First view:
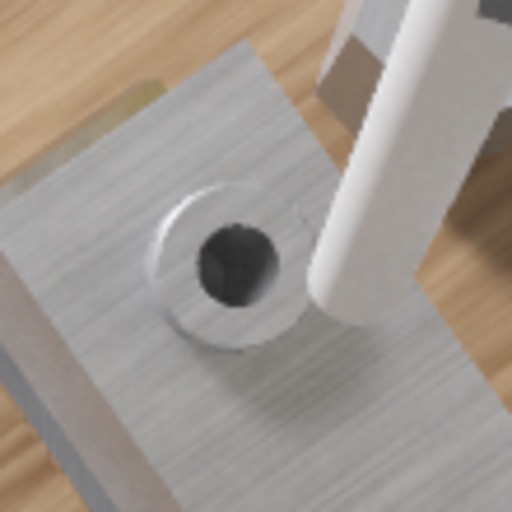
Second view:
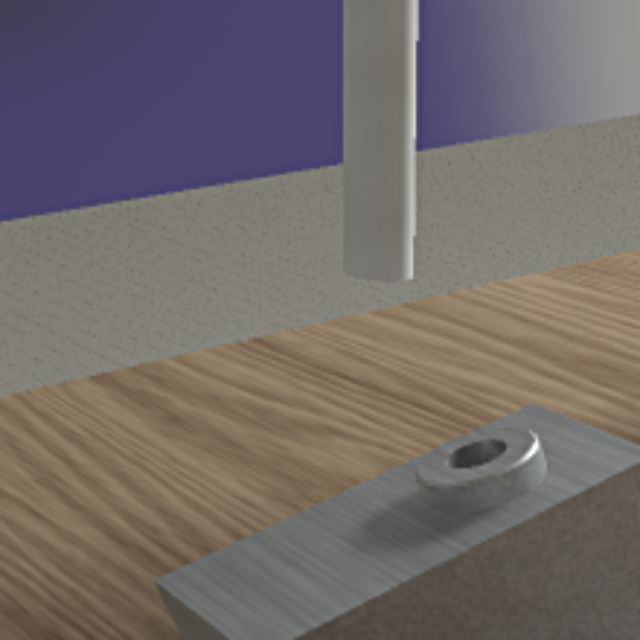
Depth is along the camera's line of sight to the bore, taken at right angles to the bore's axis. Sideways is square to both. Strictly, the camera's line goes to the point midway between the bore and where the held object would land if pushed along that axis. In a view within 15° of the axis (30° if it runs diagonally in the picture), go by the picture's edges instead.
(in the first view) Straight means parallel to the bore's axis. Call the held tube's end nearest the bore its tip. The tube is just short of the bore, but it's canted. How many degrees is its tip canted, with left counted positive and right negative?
-7°
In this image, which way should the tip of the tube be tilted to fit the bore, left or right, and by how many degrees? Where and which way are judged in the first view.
Left, 7 degrees
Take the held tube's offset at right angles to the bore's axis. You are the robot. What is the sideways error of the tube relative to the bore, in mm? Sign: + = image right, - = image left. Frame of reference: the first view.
+3.8 mm
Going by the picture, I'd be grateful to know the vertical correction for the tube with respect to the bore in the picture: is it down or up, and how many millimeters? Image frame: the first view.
Up, 3.3 mm
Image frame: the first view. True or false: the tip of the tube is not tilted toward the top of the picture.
True
